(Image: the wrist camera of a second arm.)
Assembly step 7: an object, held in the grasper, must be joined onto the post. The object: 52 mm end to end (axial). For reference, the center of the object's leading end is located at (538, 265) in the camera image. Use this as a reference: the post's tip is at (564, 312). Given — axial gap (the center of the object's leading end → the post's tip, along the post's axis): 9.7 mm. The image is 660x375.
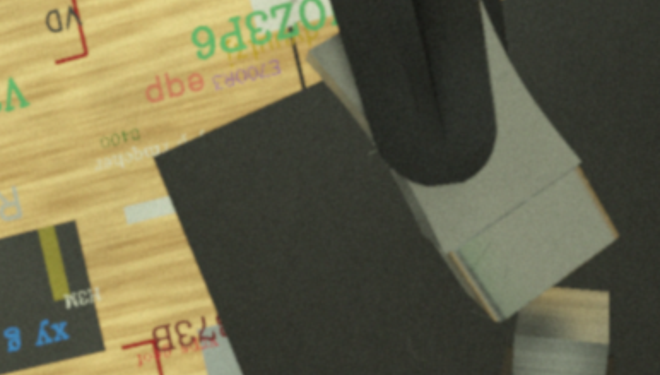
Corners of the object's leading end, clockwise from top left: (464, 290), (569, 216), (622, 236), (498, 325)
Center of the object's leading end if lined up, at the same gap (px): (568, 268)
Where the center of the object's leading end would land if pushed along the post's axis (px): (535, 308)
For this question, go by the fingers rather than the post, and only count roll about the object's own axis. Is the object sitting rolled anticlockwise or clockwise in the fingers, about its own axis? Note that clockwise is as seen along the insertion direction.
Anticlockwise
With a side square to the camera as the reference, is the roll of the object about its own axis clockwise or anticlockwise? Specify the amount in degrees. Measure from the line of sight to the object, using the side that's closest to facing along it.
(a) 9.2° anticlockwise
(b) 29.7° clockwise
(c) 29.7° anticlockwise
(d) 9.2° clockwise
a
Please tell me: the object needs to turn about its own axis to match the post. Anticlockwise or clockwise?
Clockwise
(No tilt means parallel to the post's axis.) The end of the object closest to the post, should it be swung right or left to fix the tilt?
It should be swung left.
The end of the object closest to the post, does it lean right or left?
It leans right.
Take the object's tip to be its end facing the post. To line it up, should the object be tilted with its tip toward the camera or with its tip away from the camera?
Tilt it 6.3° with its tip away from the camera.
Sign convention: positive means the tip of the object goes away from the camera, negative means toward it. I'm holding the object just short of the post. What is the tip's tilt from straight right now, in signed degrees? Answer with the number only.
-6.3
